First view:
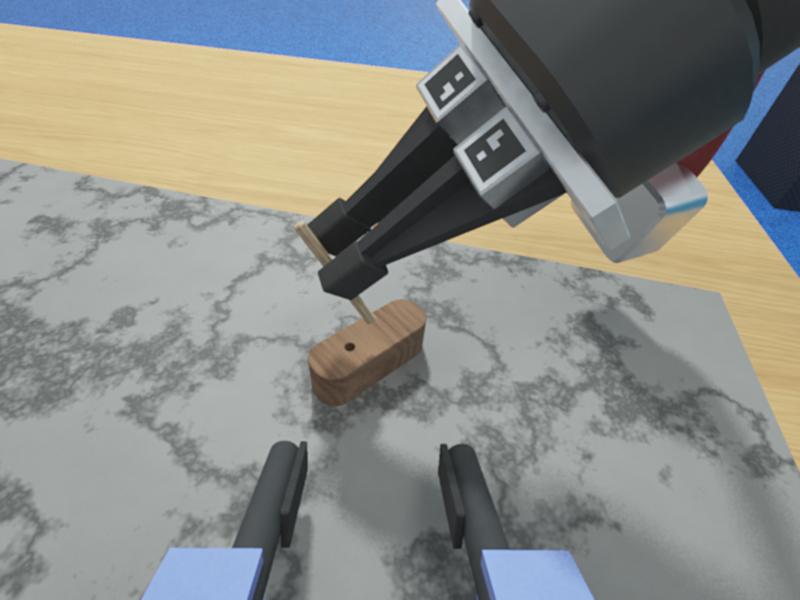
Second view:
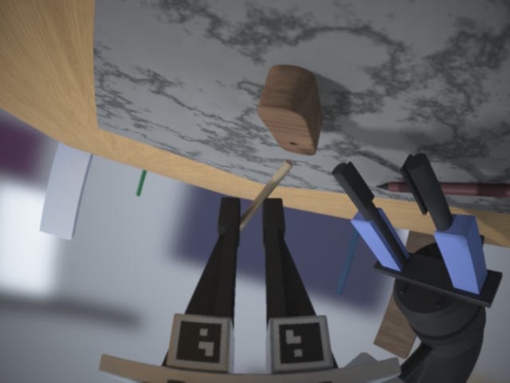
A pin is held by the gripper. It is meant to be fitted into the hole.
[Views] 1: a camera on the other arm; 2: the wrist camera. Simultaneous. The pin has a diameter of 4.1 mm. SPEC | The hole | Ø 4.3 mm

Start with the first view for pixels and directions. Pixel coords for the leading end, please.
(371, 321)
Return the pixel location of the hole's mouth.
(349, 346)
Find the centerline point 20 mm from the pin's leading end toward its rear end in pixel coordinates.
(341, 281)
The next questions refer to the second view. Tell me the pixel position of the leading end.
(289, 162)
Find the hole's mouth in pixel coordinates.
(293, 143)
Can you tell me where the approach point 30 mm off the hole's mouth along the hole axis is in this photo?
(277, 206)
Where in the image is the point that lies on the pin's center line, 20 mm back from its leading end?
(262, 196)
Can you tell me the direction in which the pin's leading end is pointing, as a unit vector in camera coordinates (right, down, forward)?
[0.56, -0.73, -0.39]
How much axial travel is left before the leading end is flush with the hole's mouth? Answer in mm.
11.1 mm
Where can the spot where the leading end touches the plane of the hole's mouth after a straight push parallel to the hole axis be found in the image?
(295, 138)
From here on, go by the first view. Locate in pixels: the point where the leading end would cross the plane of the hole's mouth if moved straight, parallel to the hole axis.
(371, 340)
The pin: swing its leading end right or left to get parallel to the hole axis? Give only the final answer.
Left
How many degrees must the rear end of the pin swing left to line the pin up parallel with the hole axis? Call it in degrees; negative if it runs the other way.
-32.3
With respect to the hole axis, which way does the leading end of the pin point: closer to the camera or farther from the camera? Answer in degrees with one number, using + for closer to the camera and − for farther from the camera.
14.0
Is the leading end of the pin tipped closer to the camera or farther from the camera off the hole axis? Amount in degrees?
14.0 deg closer
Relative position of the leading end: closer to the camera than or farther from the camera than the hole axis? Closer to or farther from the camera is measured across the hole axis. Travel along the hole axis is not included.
Farther
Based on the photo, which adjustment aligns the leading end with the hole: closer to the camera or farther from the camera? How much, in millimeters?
3.3 mm closer
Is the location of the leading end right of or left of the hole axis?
Right
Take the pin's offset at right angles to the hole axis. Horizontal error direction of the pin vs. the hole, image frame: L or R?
R
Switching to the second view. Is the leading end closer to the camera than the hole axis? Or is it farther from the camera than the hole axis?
Closer
